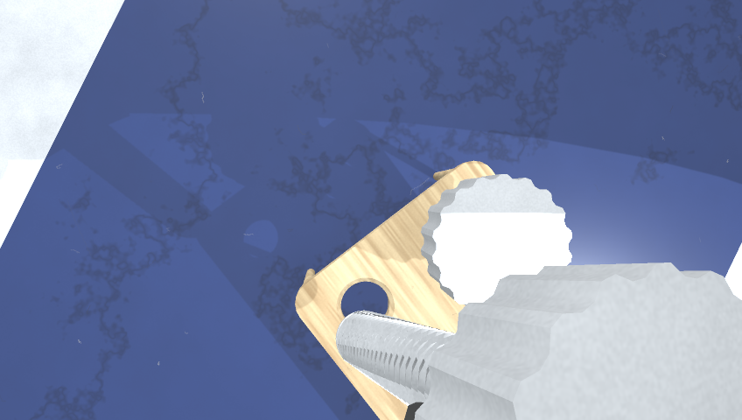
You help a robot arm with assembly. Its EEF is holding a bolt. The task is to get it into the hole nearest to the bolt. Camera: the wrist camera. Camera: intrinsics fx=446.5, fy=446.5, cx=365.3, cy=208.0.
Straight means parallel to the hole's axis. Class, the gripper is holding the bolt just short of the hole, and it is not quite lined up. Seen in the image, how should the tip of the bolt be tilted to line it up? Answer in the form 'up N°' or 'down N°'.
up 10°
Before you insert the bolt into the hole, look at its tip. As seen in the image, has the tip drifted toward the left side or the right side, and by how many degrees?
The left side, 13 degrees
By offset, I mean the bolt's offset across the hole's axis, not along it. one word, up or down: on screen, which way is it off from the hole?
down
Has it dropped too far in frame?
Yes
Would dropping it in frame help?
No
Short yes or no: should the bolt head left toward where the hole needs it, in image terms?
No
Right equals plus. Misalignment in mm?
-4 mm
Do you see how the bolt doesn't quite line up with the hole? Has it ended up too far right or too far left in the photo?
It's ended up too far left.
